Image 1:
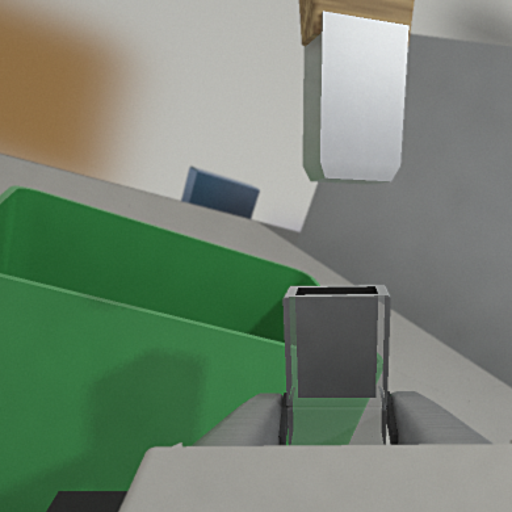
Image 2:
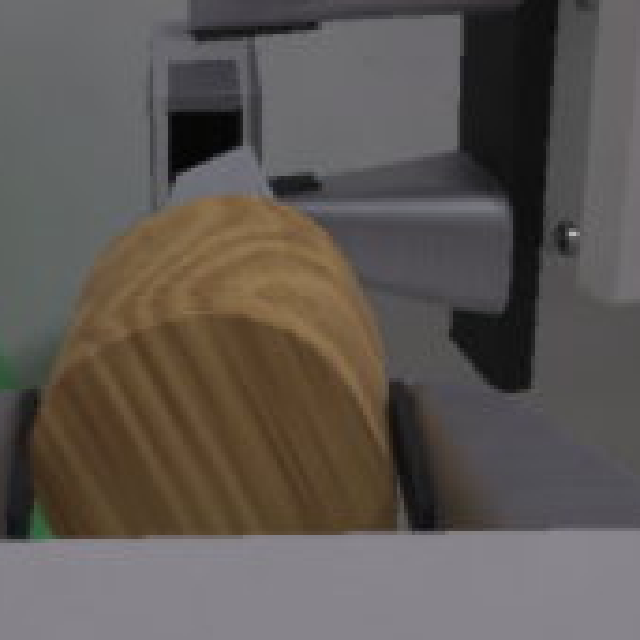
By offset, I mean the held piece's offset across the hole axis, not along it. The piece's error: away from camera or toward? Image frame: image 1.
Toward the camera.
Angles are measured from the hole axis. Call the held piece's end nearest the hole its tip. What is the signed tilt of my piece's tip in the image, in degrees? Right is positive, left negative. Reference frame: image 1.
-1.8°
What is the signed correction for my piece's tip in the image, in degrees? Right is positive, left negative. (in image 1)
1.8°
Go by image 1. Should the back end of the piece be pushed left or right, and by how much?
Left, 1.8°
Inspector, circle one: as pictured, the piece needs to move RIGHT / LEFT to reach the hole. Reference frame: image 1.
Left
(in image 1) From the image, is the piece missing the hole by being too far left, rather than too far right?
No
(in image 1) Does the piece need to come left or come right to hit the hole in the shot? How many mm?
Left, 2.8 mm
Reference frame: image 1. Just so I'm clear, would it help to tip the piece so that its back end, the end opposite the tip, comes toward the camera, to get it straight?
Yes
